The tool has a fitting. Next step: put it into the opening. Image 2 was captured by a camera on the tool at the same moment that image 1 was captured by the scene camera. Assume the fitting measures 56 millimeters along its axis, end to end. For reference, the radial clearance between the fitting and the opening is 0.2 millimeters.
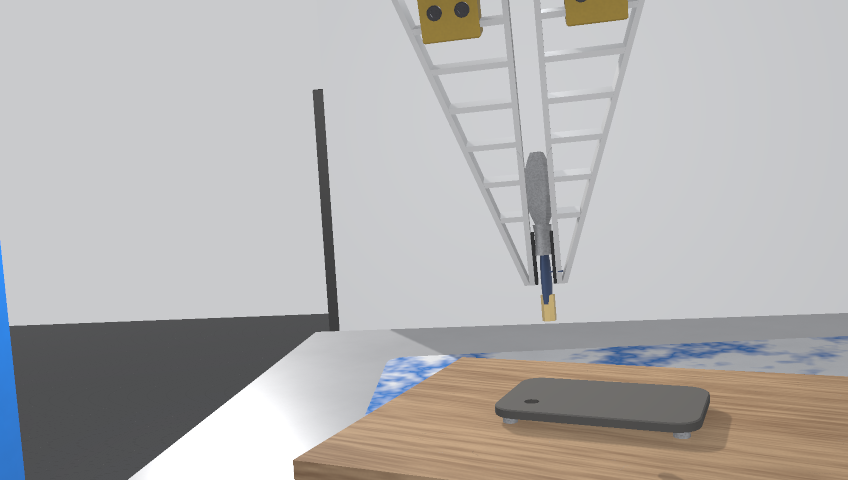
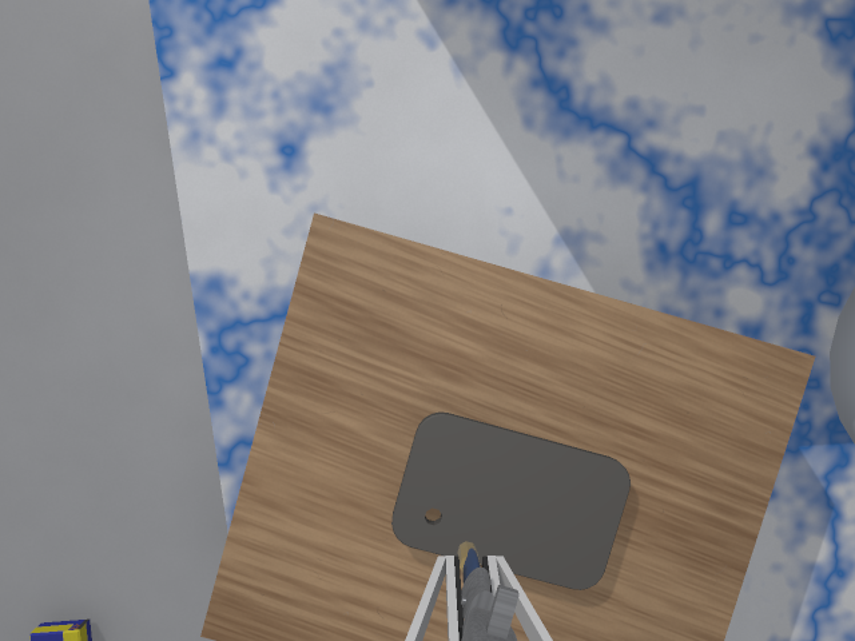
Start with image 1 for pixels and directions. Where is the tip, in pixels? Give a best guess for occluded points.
(549, 320)
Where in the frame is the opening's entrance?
(531, 401)
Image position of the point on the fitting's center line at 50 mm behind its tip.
(537, 169)
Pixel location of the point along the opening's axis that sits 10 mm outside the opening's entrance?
(530, 371)
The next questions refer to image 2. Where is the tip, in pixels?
(467, 550)
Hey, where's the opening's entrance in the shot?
(433, 516)
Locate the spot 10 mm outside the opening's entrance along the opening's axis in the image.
(434, 532)
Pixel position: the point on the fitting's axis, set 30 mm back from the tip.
(478, 615)
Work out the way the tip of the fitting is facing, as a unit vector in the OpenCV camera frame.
[0.00, 0.02, 1.00]
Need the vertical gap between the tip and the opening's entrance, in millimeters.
26.3 mm
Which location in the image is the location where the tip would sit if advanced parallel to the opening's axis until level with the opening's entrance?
(457, 506)
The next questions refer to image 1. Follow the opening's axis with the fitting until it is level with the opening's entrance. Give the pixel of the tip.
(553, 398)
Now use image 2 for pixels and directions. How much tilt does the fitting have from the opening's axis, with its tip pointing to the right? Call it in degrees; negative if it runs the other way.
1
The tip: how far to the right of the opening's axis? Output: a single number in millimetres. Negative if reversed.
7.4
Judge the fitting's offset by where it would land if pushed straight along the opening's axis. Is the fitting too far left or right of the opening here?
right
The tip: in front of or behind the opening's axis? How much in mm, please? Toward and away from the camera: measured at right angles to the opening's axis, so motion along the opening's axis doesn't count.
in front, 1.8 mm
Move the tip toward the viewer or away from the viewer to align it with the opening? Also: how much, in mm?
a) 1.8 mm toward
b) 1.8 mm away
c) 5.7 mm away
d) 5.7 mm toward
b
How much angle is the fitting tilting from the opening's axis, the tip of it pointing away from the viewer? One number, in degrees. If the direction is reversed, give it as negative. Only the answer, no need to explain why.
5
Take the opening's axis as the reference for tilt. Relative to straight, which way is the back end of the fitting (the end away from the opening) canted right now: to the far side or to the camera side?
Camera side
